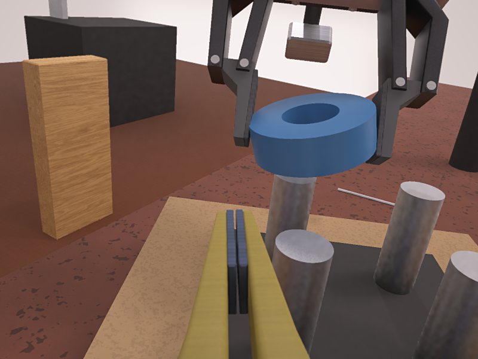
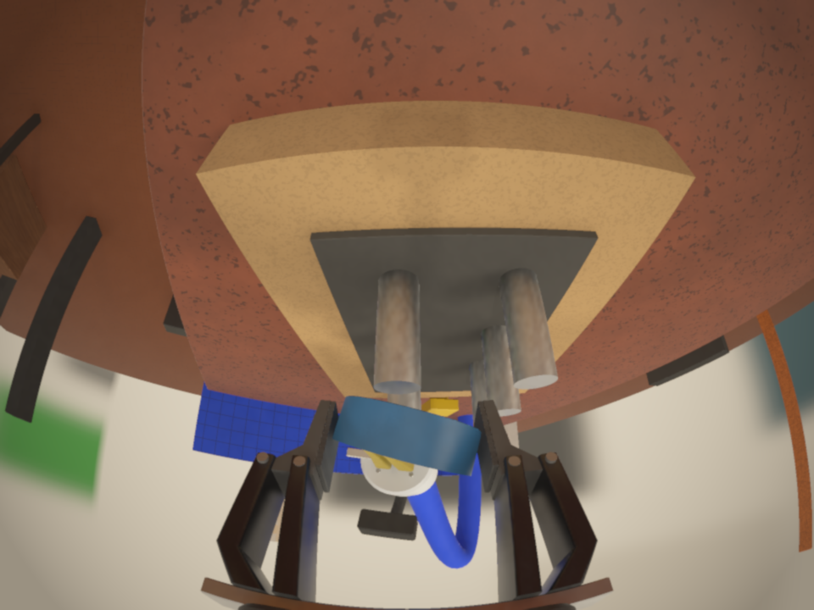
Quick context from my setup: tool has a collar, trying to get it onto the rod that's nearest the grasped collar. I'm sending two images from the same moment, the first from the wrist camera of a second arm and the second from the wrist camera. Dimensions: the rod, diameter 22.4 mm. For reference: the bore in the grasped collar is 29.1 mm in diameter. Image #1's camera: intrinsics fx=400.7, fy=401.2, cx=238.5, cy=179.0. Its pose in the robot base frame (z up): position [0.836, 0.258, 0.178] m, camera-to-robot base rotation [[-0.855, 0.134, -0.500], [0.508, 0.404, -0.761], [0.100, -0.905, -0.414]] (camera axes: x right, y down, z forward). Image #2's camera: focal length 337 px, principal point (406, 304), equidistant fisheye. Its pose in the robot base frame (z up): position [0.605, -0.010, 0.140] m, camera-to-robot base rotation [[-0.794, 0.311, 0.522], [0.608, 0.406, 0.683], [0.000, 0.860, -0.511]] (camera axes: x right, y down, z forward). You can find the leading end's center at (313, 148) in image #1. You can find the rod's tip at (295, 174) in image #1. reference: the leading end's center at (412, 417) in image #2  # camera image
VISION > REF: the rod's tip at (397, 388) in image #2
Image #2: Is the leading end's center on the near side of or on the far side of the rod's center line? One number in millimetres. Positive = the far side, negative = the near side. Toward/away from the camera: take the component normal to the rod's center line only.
-2.9
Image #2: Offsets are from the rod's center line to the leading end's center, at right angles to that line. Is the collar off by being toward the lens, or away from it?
Toward the lens, 2.9 mm.
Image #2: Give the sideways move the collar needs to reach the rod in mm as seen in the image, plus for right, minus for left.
-7.1 mm
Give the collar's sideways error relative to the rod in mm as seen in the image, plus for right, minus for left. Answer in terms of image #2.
+7.1 mm
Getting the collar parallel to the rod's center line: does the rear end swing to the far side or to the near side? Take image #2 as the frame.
near side
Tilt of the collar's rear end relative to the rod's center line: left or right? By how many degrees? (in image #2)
15 degrees left
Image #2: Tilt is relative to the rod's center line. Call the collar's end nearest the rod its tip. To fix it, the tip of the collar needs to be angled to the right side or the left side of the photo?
It needs to be angled to the left side.
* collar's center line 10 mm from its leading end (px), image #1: (311, 131)
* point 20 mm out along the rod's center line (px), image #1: (301, 139)
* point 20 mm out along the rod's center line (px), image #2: (396, 429)
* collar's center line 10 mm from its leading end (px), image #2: (406, 438)
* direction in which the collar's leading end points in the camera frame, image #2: [0.26, -0.87, 0.41]
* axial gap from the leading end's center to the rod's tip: 15.0 mm
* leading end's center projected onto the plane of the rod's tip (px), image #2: (412, 386)
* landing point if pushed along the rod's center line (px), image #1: (308, 174)
